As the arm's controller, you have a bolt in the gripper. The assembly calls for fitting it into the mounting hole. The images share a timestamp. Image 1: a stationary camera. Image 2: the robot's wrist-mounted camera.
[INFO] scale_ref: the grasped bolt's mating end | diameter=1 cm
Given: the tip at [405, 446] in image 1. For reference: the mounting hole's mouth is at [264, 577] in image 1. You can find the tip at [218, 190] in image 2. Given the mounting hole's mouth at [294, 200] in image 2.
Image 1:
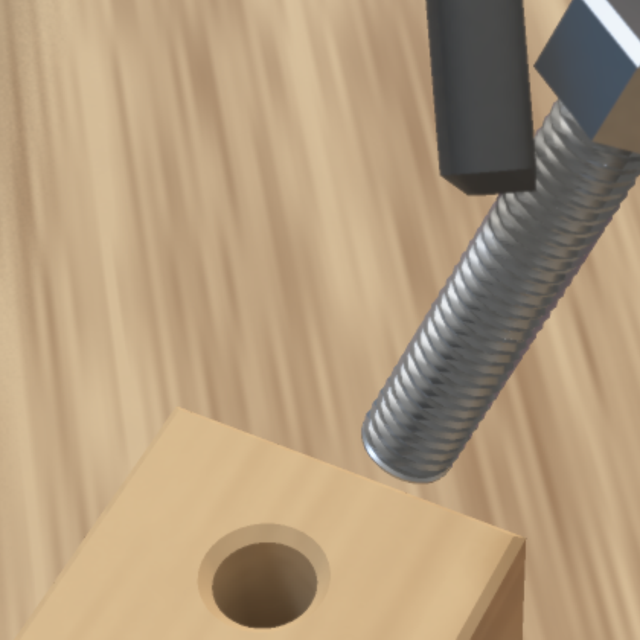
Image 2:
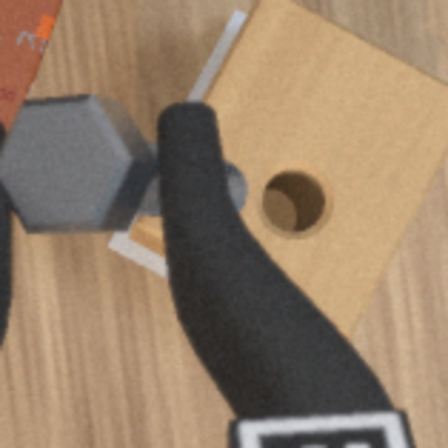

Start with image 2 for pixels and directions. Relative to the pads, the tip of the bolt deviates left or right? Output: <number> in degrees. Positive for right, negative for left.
24
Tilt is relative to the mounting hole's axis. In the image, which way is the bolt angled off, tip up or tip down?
Tip up
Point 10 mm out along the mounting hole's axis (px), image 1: [259, 518]
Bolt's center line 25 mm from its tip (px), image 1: [510, 278]
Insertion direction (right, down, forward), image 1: [-0.01, 0.69, 0.72]
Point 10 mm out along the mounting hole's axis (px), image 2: [303, 194]
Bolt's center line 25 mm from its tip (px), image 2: [161, 181]
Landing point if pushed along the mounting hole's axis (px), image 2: [208, 202]
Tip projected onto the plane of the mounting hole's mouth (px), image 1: [407, 566]
